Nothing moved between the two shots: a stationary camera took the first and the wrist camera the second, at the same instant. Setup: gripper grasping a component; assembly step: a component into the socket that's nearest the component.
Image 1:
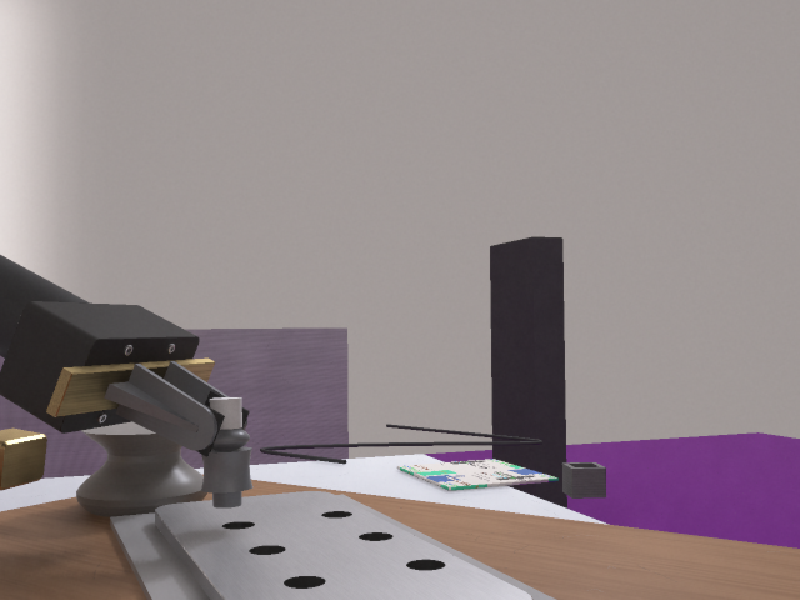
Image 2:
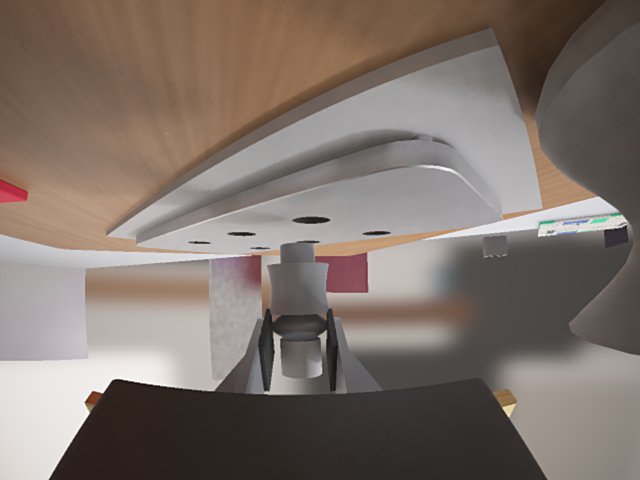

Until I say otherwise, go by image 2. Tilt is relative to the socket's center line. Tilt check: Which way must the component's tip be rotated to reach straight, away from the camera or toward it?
The tip must be rotated 2° toward the camera.
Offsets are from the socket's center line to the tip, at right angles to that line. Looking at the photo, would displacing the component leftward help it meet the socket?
No
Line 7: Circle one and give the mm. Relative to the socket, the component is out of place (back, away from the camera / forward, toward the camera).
Forward, toward the camera, 2.5 mm
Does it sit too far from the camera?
No.
